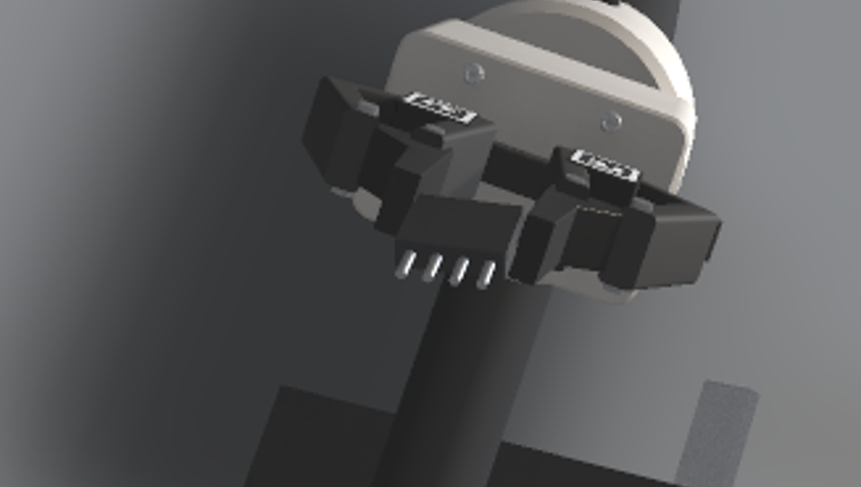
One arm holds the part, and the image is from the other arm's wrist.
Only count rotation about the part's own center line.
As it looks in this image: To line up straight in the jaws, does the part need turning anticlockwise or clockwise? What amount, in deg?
clockwise, 13°

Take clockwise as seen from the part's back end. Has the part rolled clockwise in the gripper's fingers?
yes
